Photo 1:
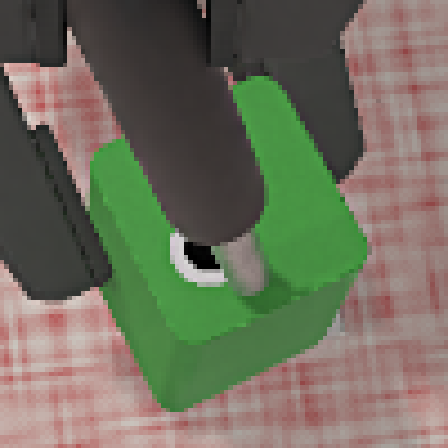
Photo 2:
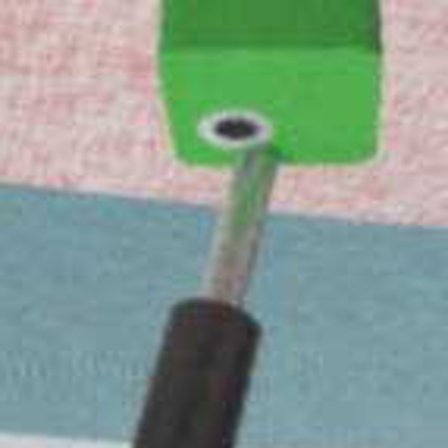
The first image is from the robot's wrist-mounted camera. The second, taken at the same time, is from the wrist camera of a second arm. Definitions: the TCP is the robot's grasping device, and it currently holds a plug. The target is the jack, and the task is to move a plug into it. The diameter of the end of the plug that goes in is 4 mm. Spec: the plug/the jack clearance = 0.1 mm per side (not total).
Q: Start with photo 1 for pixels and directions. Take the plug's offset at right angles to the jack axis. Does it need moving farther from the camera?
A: Yes.

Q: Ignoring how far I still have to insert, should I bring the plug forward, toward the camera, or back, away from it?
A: I should bring it back.

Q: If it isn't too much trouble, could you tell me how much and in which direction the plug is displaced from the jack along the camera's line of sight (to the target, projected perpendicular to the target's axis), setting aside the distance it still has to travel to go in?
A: 2 mm toward the camera

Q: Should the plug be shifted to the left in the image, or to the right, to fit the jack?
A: It should be shifted to the left.

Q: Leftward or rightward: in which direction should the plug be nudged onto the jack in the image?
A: Leftward

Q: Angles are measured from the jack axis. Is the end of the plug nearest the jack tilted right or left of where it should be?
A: right

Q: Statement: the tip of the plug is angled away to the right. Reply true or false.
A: true

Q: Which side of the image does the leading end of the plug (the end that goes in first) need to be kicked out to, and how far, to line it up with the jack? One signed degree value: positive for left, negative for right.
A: 15°
